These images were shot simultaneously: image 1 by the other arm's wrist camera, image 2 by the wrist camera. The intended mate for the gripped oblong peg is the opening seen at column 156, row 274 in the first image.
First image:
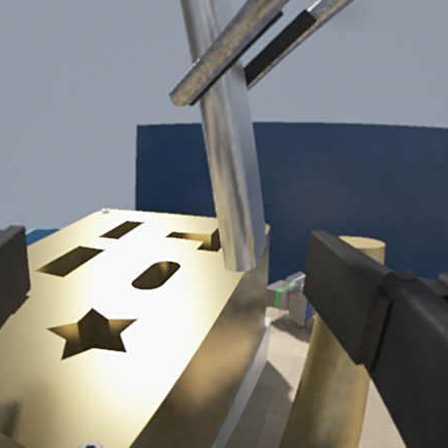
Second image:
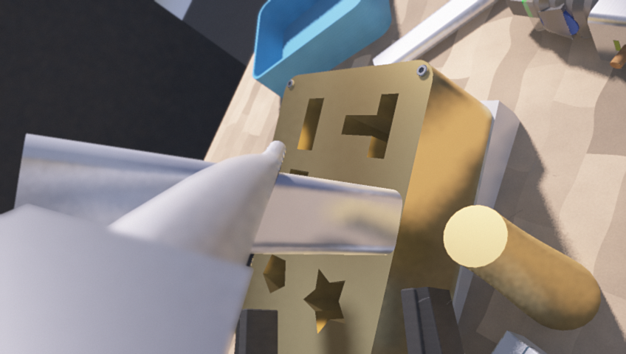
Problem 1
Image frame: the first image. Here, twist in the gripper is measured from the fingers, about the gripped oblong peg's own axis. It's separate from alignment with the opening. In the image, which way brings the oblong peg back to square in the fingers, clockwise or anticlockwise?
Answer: clockwise

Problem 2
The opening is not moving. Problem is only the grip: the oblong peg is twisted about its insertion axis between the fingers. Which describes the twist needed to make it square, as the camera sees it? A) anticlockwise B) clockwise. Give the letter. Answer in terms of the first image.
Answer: B

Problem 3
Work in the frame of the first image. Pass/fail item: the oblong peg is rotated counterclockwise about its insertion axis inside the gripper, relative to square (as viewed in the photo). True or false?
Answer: True

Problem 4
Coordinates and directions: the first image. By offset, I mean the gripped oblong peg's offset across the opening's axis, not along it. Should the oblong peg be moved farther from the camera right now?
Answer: Yes

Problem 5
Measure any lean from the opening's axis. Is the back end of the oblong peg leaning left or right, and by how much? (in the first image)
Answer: Left, 7°

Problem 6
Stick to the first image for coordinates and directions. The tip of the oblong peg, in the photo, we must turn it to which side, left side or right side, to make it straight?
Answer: left

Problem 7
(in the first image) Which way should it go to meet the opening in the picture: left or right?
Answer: Left

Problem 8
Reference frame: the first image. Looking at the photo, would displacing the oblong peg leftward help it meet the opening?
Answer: Yes

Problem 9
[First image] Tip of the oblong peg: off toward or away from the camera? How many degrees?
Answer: Away, 3°
